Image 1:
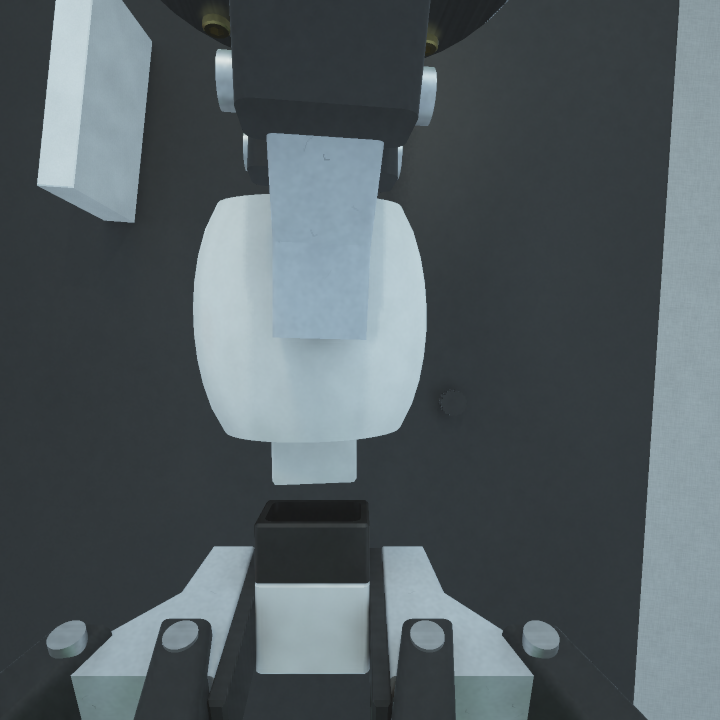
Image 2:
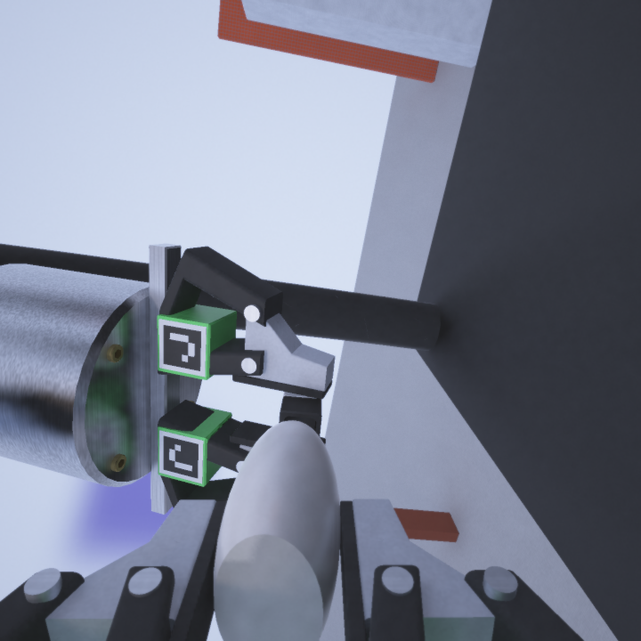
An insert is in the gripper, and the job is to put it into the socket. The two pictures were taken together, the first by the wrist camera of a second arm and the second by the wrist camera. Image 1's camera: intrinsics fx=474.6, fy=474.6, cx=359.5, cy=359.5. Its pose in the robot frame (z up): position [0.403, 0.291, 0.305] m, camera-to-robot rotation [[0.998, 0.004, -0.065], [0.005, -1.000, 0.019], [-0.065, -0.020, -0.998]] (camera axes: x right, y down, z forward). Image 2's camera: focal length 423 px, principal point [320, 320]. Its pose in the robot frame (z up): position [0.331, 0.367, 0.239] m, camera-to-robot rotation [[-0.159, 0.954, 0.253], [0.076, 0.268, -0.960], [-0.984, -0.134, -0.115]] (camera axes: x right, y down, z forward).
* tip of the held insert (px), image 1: [314, 476]
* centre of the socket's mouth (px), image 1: [314, 511]
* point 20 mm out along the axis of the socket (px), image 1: [314, 389]
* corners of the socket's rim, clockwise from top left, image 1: [273, 501], [360, 501], [360, 521], [263, 521]
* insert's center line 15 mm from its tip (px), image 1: [313, 385]
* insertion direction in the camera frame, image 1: [0.00, 1.00, 0.06]
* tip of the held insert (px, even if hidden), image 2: [297, 455]
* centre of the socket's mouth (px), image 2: [298, 442]
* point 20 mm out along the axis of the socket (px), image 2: [293, 492]
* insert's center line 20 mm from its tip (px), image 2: [287, 509]
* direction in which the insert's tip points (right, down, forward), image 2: [0.05, -0.25, 0.97]
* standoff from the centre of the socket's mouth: 5.7 mm
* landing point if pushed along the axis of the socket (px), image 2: [299, 443]
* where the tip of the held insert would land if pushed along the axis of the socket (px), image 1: [315, 510]
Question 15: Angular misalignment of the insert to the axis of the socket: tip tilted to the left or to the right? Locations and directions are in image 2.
right
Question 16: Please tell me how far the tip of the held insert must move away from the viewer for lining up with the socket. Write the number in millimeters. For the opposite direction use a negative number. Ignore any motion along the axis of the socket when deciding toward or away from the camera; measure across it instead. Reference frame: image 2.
0.0
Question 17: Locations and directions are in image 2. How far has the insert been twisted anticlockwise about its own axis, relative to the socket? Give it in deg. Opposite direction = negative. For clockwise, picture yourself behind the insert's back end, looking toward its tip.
6
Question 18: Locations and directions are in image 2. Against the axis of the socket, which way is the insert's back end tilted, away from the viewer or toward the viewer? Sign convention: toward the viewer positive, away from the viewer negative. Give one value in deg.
0
